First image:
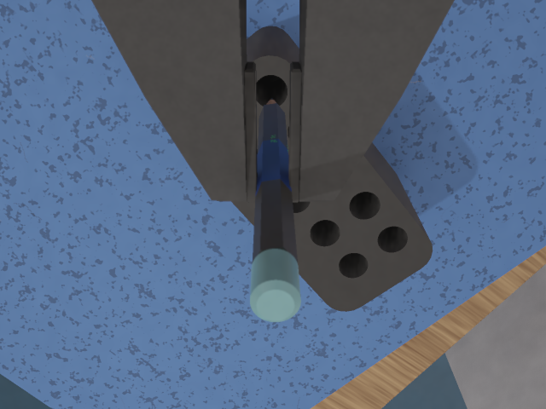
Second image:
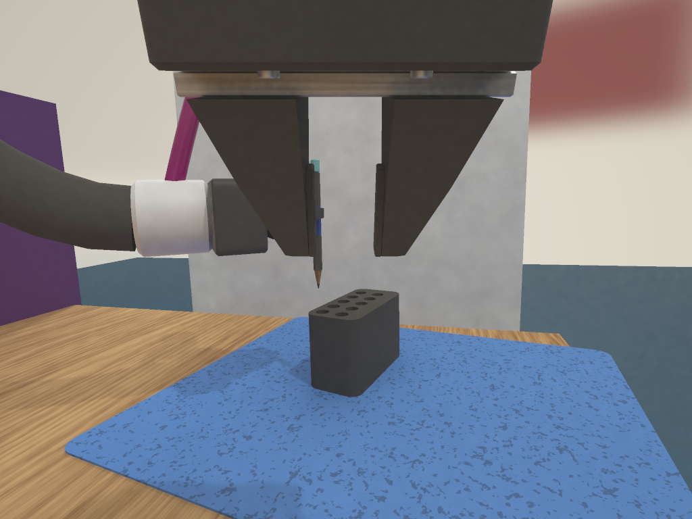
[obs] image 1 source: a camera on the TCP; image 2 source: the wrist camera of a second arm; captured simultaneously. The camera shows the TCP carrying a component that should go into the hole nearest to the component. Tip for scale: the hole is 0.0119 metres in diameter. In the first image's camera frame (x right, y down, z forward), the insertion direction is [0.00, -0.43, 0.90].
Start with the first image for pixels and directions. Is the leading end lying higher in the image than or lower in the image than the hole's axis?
Higher

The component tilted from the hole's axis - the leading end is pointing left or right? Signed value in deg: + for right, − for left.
0

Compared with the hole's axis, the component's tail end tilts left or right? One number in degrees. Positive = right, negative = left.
0

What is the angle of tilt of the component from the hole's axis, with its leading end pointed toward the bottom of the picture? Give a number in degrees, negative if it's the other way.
-1

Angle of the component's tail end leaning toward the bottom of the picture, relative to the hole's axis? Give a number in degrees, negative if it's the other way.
1

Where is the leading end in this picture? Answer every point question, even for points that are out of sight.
[271, 99]

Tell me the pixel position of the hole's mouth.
[270, 91]

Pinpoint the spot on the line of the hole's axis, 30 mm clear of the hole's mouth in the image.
[270, 116]

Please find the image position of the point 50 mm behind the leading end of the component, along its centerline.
[272, 157]

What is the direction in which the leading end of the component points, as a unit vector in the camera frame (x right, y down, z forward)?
[-0.01, -0.44, 0.90]

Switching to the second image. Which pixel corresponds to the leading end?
[318, 288]

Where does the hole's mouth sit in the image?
[322, 311]

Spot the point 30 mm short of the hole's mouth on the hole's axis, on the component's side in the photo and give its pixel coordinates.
[321, 278]

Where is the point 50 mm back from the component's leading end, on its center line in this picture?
[316, 230]

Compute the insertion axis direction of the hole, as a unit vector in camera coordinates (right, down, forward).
[0.02, 0.99, 0.15]

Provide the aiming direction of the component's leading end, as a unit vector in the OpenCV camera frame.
[0.02, 0.99, 0.14]

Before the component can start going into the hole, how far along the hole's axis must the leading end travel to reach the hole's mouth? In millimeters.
21.2 mm

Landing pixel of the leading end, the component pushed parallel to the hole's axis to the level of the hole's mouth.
[319, 312]

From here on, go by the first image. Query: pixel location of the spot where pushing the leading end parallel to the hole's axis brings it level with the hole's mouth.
[271, 83]
